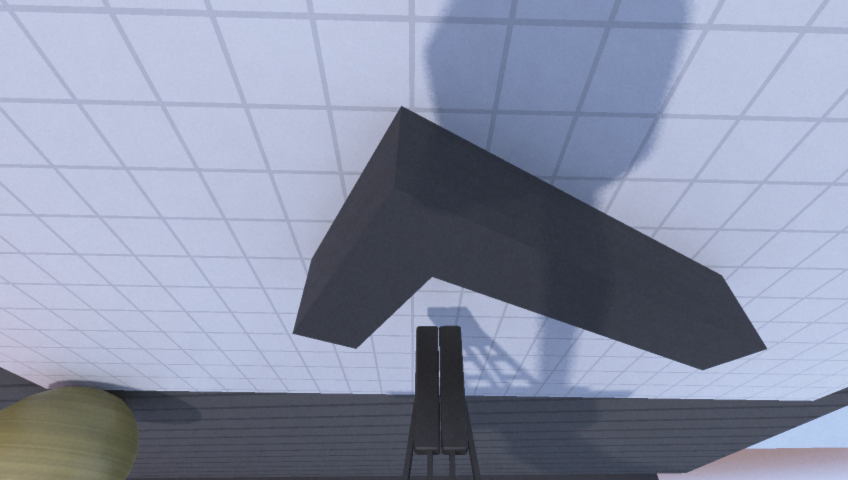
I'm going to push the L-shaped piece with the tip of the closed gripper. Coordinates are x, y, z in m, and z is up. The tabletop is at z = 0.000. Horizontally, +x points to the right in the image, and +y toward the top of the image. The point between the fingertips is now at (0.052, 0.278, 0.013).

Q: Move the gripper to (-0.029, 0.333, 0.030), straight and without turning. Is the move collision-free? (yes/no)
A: no
